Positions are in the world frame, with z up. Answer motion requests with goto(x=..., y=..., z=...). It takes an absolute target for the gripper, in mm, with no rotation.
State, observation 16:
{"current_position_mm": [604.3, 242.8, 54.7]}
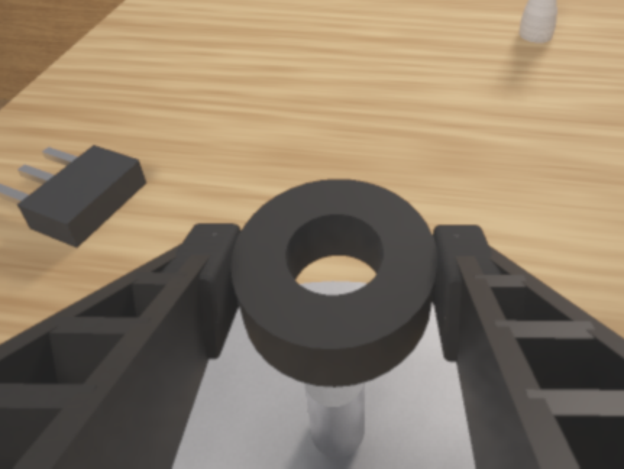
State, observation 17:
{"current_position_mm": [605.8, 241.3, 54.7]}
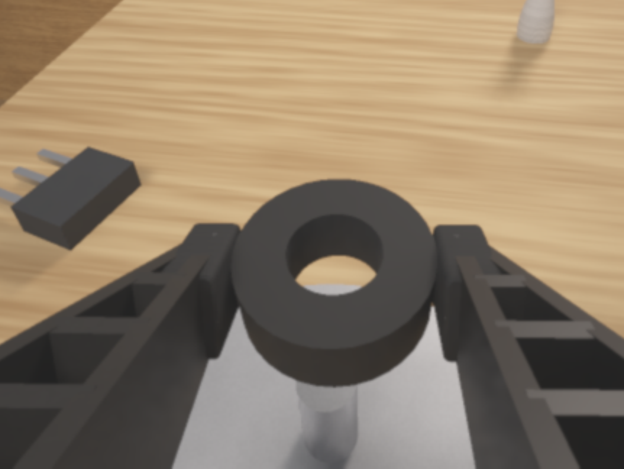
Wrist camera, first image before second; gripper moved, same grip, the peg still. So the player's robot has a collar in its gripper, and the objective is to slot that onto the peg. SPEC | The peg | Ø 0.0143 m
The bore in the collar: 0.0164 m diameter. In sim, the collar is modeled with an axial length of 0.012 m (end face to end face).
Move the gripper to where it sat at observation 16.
goto(x=604.3, y=242.8, z=54.7)
